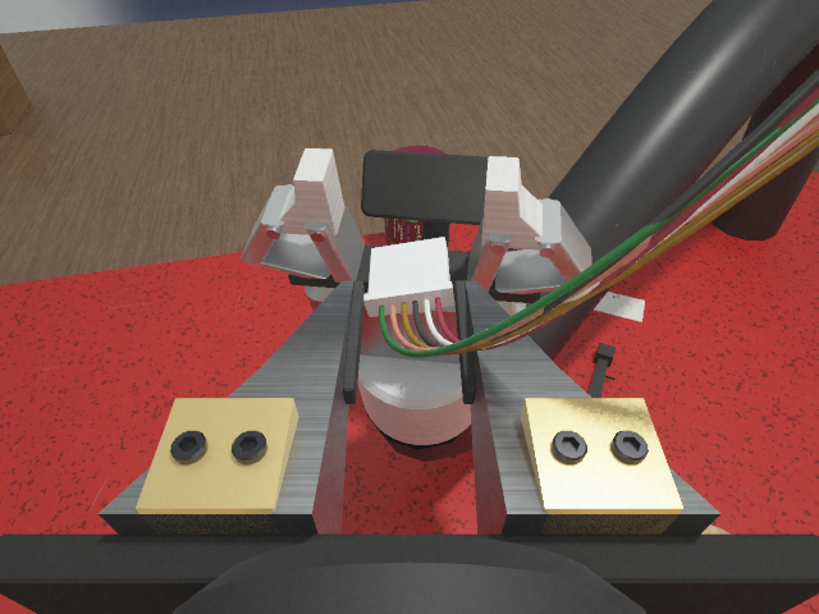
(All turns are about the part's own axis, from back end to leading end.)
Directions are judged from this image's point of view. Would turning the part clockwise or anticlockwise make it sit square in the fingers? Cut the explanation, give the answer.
Clockwise
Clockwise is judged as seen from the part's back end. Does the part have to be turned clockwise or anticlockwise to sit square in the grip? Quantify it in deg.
Clockwise, 11.5°
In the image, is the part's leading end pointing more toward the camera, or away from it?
Away
